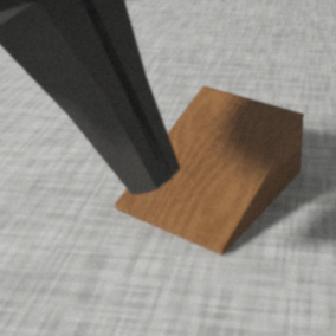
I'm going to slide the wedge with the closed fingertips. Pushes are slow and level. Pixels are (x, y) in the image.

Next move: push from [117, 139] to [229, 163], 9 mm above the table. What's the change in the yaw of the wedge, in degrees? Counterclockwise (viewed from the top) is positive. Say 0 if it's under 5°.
0
